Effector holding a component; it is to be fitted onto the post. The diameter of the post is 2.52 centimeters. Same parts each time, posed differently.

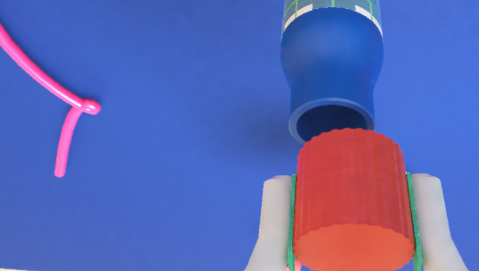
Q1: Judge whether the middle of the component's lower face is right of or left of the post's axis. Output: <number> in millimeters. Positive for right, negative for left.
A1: 5.2
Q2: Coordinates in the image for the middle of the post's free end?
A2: x=331, y=128
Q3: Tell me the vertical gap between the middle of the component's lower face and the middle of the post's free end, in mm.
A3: 8.1 mm

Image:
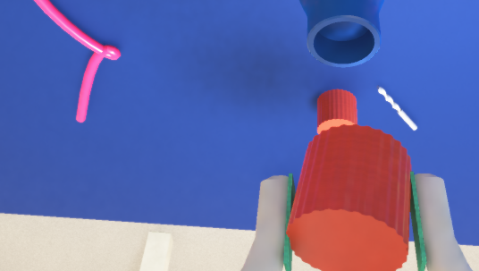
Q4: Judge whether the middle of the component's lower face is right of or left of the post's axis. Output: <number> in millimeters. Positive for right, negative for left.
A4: 2.7
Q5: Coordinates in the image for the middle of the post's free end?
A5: x=343, y=43
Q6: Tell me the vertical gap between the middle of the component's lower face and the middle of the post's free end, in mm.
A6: 43.8 mm

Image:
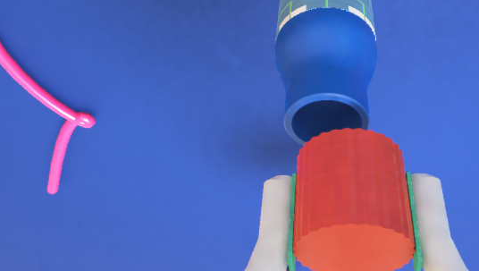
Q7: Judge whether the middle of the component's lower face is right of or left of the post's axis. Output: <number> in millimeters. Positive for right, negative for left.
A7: 6.3
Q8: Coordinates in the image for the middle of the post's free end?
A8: x=326, y=124
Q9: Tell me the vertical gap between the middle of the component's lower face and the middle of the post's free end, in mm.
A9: 9.4 mm

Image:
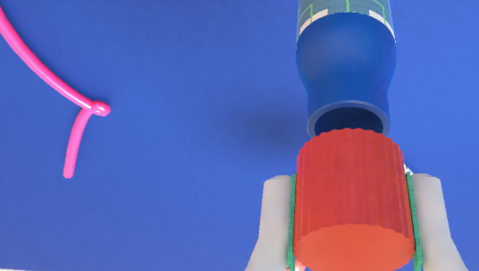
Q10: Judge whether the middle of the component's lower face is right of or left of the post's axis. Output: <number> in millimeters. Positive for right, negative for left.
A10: 0.0
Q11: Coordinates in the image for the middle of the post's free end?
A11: x=348, y=129
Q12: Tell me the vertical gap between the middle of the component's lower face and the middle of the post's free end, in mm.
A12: 11.3 mm

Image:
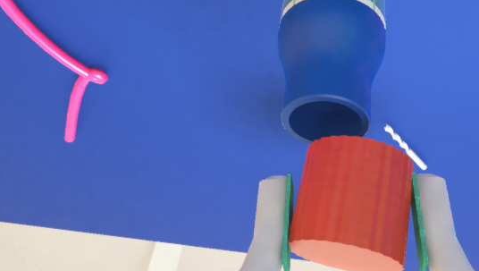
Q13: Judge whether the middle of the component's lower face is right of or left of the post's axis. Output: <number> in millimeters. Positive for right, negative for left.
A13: 10.1
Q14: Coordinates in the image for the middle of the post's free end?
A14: x=325, y=123
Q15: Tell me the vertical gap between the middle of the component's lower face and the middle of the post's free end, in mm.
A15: 6.4 mm

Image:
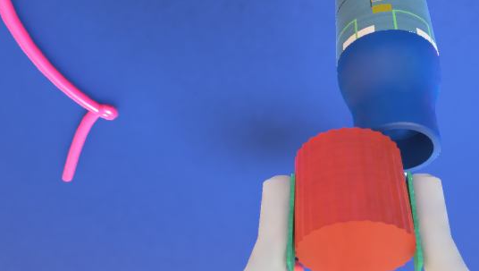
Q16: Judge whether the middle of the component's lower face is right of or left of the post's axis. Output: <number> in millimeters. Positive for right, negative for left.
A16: -14.5
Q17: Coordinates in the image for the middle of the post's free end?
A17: x=397, y=150
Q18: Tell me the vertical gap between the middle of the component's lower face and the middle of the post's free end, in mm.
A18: 4.9 mm

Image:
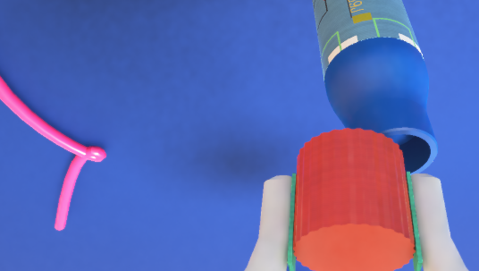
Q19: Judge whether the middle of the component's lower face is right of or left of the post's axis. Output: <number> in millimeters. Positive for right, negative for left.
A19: -13.0
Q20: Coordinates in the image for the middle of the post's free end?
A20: x=395, y=157
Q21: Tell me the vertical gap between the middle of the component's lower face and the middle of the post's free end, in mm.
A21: 1.8 mm
